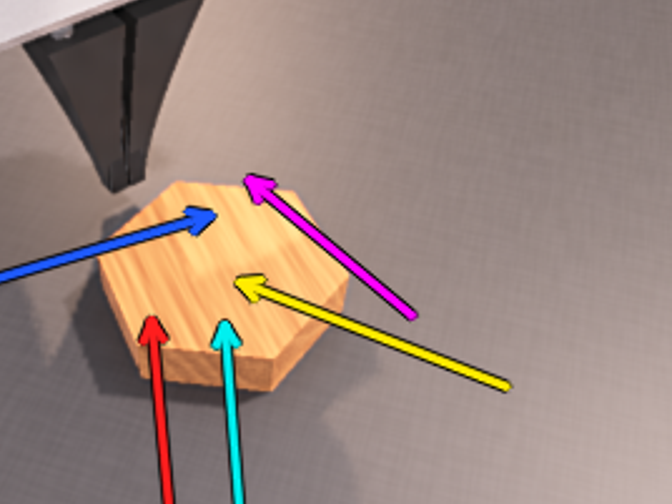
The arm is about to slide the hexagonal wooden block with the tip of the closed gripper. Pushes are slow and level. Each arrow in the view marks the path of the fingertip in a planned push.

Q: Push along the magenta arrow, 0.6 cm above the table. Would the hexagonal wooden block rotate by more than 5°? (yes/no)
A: yes
